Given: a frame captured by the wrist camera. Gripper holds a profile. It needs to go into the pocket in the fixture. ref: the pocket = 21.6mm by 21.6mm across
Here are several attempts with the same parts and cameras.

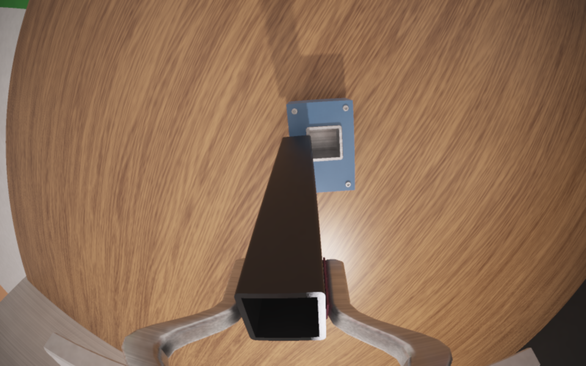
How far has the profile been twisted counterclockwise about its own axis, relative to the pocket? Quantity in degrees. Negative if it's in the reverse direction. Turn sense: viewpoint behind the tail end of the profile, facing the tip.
0
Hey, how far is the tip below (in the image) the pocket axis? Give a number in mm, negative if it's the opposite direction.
+3.0
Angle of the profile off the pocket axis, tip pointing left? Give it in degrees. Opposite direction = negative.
0
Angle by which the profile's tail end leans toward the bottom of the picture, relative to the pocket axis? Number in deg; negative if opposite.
+3
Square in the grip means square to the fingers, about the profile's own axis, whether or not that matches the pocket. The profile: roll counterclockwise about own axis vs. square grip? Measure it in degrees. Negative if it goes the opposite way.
+4
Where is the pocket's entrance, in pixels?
[325, 143]

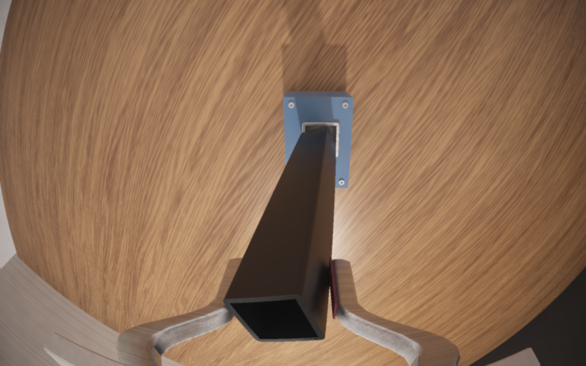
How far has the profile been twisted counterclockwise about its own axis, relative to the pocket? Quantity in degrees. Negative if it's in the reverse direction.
+19
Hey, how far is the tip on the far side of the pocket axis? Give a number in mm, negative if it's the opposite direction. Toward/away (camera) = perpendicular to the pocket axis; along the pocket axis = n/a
+0.3
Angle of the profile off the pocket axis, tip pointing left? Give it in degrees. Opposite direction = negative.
-7
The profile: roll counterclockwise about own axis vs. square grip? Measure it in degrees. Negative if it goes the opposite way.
+19
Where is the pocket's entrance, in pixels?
[320, 140]

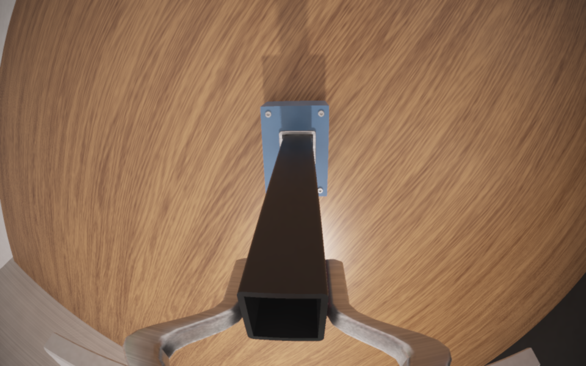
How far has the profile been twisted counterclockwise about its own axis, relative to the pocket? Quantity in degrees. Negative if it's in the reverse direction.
0
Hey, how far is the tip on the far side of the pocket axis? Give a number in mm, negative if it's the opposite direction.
0.0
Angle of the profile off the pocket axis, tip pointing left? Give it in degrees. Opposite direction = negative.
0
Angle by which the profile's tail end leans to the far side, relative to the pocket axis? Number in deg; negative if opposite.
0
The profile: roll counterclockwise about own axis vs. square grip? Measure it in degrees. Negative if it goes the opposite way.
0
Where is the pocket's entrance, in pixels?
[297, 148]

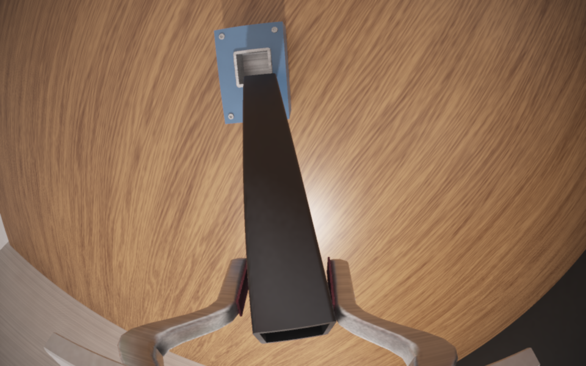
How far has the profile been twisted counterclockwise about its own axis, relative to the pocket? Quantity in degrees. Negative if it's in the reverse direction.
-2
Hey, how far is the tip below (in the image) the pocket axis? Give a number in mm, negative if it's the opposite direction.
+13.1
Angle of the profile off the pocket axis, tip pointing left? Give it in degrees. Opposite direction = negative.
+11
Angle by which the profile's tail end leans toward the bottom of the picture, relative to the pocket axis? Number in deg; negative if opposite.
+19
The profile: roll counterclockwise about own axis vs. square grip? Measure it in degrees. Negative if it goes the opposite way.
-2
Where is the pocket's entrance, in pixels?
[252, 67]
